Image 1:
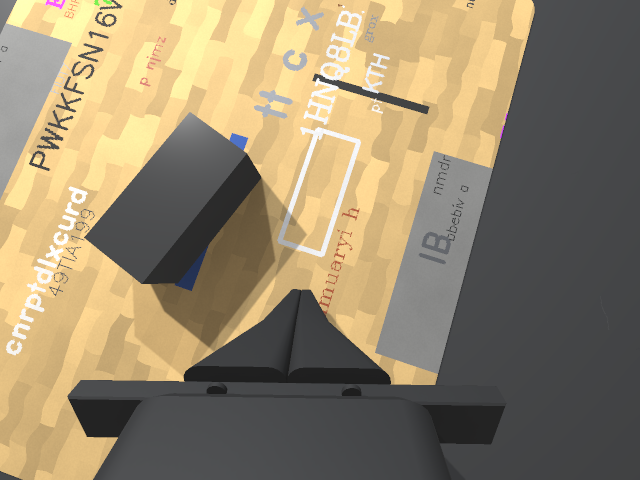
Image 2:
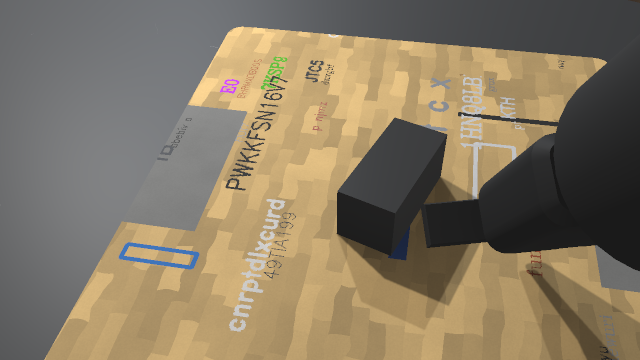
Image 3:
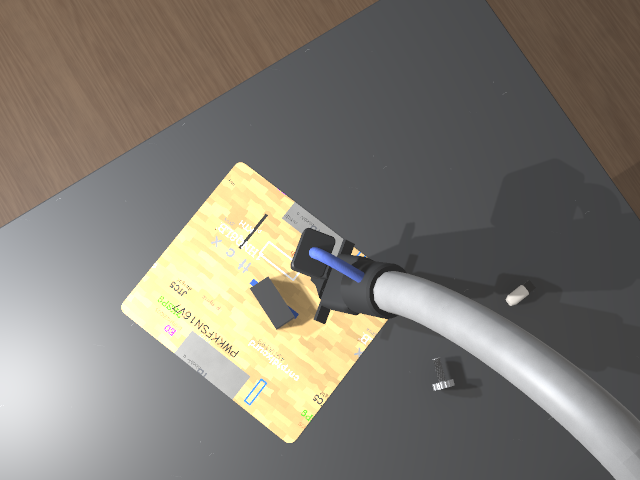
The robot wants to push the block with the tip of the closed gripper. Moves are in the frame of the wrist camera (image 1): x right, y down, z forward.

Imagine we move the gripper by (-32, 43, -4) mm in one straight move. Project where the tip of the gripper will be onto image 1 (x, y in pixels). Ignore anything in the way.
(226, 396)

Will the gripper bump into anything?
No
